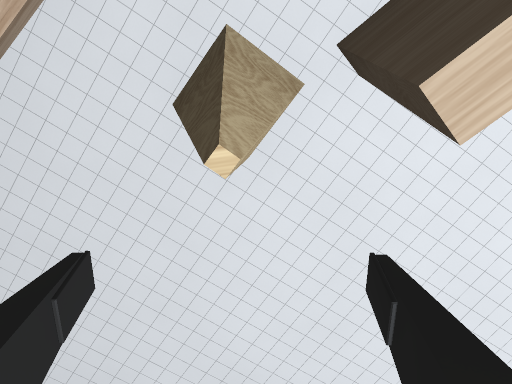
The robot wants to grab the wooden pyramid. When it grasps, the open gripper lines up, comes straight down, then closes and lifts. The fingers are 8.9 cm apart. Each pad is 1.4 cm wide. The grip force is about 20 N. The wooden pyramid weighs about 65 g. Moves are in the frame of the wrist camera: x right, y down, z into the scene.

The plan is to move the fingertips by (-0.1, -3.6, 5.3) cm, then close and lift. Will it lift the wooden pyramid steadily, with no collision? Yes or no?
No

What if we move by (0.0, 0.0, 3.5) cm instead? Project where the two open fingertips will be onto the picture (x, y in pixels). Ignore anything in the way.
(123, 255) and (346, 256)

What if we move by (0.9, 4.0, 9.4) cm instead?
(172, 315) and (341, 316)
